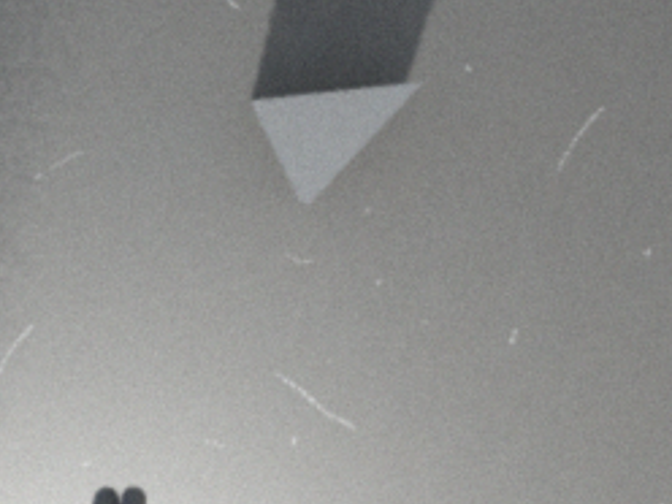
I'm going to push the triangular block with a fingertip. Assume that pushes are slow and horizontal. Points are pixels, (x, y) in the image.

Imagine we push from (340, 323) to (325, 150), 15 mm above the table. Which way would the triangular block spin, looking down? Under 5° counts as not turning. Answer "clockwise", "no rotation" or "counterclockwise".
clockwise
